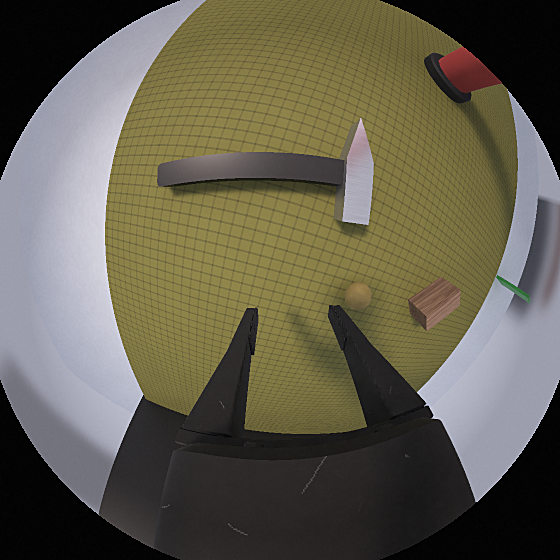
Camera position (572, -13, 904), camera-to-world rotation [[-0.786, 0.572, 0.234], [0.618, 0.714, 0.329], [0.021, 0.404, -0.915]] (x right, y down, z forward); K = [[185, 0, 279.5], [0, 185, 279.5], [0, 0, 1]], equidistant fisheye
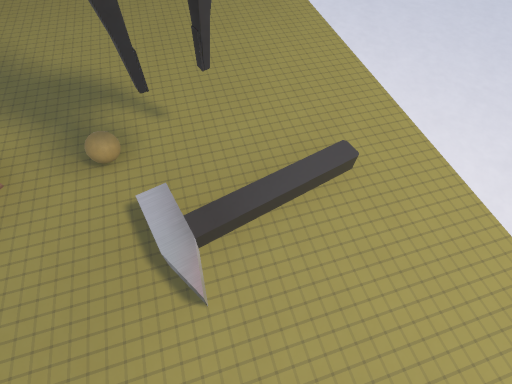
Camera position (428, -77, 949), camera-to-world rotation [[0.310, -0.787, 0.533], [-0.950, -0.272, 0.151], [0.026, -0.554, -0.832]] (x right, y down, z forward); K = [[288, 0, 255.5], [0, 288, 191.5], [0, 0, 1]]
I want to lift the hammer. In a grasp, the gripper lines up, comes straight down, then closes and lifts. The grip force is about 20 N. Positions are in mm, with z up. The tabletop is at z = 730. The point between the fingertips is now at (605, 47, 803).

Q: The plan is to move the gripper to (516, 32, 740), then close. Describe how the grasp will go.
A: It's held firmly, and lifts cleanly.

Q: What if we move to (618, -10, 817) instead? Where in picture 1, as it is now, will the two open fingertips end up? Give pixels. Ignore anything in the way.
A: (174, 269) and (256, 266)

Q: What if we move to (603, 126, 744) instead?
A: (311, 327) and (350, 324)

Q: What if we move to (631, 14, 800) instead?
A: (199, 297) and (267, 296)

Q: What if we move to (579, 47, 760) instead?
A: (286, 267) and (340, 266)

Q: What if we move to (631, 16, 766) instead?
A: (215, 279) and (270, 278)

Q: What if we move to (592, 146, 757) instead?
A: (331, 340) and (368, 335)

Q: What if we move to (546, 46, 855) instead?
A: (373, 303) and (451, 295)
